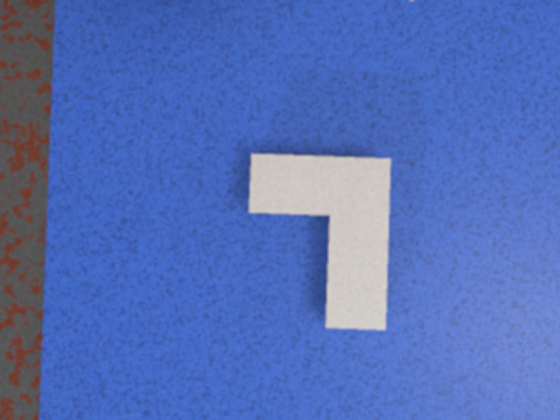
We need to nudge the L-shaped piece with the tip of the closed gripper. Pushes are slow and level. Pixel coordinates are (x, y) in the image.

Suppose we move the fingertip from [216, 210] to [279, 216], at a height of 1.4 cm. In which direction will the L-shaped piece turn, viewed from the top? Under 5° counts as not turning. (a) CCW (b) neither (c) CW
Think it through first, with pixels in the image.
In the image, it goes mostly right.
The center of mass is at [336, 223].
The push's line passes through the center of mass.
Pushing right, through the center of mass, slides it with almost no turn.
Answer: b
